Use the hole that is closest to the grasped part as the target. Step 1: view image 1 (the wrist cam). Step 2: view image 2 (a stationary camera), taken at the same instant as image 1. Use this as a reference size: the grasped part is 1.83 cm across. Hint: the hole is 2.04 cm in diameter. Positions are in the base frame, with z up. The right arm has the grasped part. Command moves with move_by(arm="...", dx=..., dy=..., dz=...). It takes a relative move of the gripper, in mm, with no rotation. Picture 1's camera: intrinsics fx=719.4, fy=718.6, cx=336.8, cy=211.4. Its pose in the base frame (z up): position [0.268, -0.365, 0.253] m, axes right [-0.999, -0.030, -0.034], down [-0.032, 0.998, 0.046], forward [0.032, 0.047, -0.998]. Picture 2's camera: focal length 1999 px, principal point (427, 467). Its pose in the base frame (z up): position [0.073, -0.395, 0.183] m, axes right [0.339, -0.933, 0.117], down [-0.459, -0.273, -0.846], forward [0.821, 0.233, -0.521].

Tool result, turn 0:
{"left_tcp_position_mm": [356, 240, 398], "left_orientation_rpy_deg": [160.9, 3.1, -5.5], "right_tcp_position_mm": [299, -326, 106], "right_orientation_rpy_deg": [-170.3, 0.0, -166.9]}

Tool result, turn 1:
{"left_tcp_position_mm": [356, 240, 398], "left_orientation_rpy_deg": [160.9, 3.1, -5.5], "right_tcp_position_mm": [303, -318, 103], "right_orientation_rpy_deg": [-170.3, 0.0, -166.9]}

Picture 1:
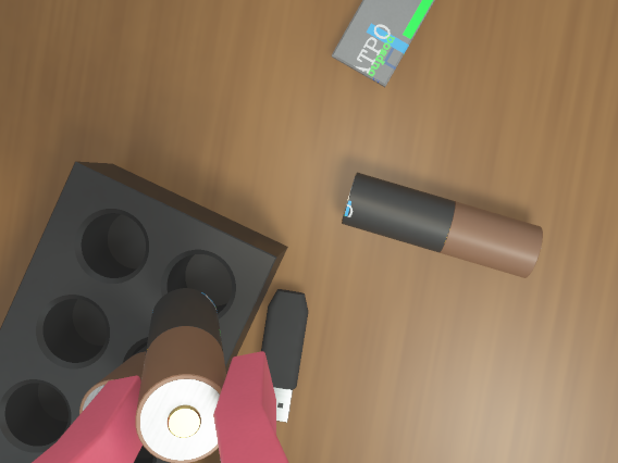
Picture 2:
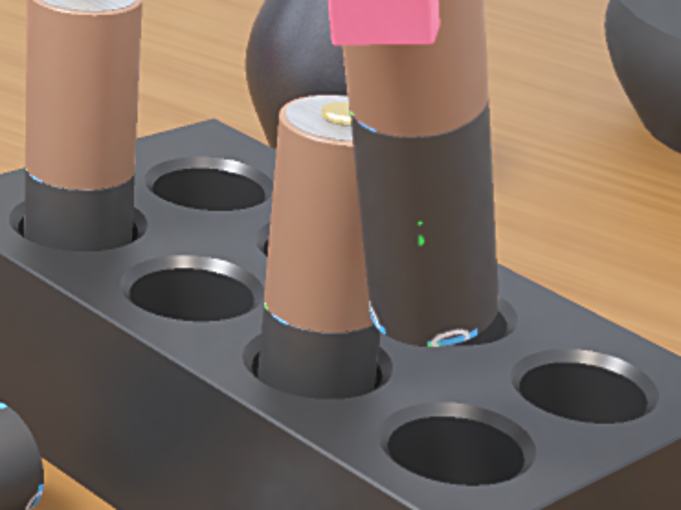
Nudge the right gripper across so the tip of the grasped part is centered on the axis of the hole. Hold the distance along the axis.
move_by(arm="right", dx=1, dy=-6, dz=0)
